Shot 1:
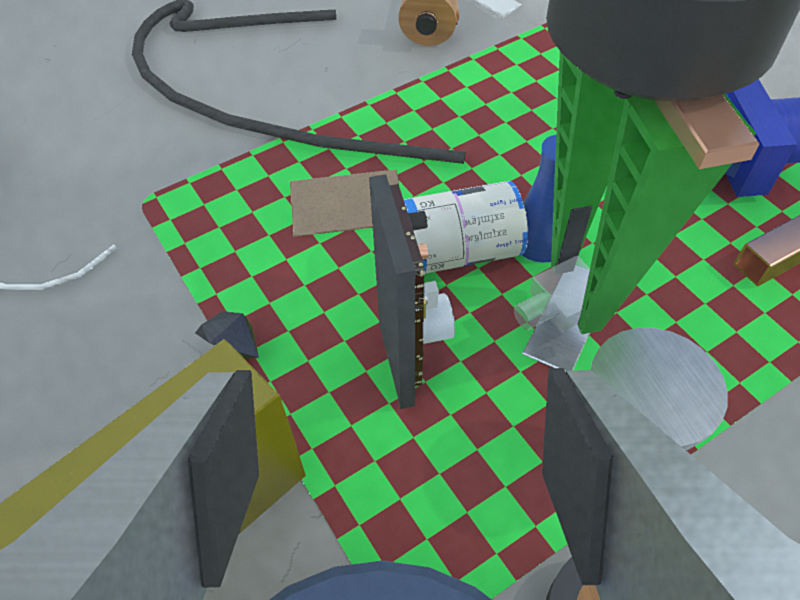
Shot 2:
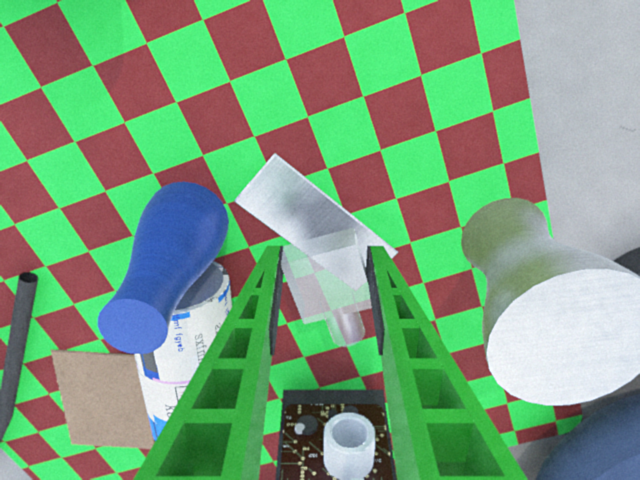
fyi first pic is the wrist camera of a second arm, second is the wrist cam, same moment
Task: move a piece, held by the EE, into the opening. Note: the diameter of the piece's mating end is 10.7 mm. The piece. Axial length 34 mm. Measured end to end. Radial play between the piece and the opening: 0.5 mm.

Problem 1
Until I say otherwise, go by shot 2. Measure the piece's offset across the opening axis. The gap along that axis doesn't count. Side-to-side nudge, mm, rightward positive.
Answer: 1.4 mm
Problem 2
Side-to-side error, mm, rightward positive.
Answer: -1.4 mm
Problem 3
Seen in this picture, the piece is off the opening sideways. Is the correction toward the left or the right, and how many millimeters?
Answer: Toward the right, 1.4 mm
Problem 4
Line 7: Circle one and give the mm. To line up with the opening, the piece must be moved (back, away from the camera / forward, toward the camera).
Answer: Forward, toward the camera, 12.4 mm
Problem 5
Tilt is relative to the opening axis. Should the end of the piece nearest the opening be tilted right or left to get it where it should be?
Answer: left
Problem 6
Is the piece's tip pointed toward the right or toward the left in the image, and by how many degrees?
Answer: Toward the right, 17°
